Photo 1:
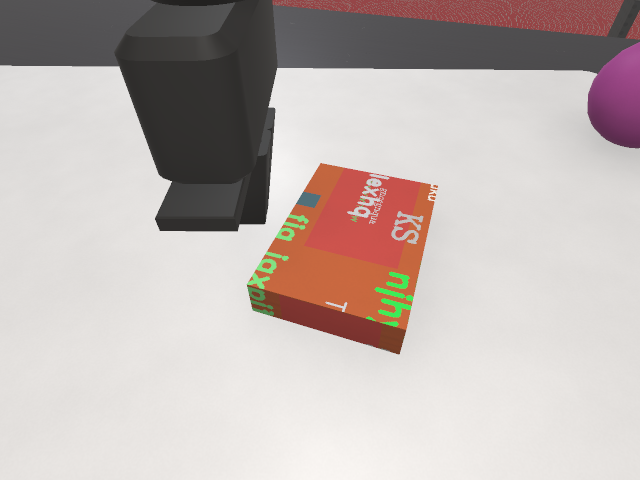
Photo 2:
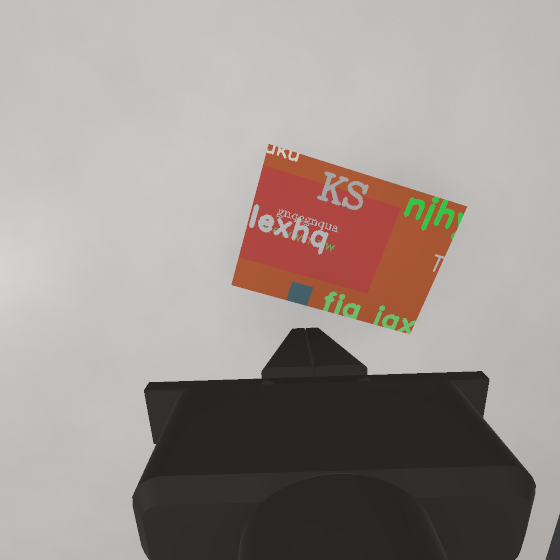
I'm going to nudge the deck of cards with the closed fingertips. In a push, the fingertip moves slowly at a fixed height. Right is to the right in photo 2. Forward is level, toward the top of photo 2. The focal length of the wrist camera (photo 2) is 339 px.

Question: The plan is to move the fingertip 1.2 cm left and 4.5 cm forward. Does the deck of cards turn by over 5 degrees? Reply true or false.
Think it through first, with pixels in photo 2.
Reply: The push goes from (305, 343) to (282, 258).
In photo 2, it goes mostly up.
The center of mass is at (341, 243).
The push's line passes left of the center of mass.
Pushing up, left of the center of mass, turns it clockwise.
Answer: true

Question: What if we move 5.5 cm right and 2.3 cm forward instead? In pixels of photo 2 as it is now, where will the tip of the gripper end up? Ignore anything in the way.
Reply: (418, 300)

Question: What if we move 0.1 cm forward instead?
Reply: (305, 341)

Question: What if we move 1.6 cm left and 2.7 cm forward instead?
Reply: (274, 294)
